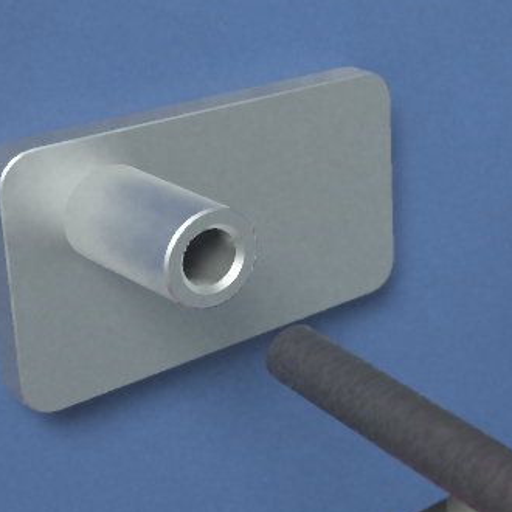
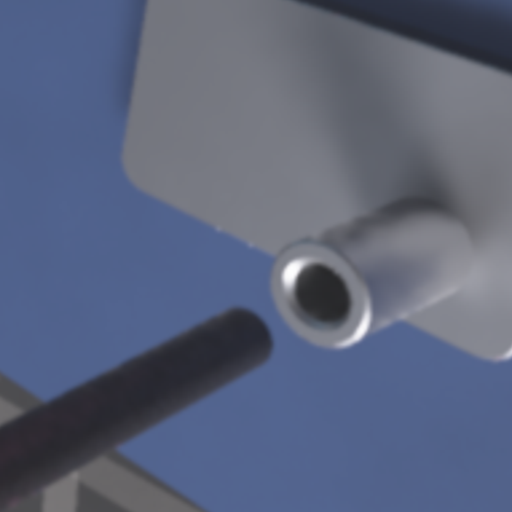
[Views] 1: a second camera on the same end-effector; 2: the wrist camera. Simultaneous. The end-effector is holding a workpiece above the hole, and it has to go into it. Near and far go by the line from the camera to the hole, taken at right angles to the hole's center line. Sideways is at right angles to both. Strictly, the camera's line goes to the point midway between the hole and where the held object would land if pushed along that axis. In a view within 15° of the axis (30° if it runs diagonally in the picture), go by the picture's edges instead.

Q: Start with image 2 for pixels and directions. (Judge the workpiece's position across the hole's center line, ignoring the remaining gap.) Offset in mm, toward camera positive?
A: 7 mm
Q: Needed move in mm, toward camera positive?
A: -7 mm
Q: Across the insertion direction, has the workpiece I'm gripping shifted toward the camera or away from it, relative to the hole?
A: It has shifted toward the camera.
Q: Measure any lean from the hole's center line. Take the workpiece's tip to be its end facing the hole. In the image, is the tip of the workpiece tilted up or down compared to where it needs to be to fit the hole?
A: up
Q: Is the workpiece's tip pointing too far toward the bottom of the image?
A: No
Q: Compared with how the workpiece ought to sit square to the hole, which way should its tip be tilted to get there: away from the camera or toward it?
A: Toward it
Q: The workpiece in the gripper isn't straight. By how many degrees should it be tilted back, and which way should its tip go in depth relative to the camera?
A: 4°, tip toward the camera
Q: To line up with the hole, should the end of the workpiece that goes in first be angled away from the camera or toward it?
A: toward
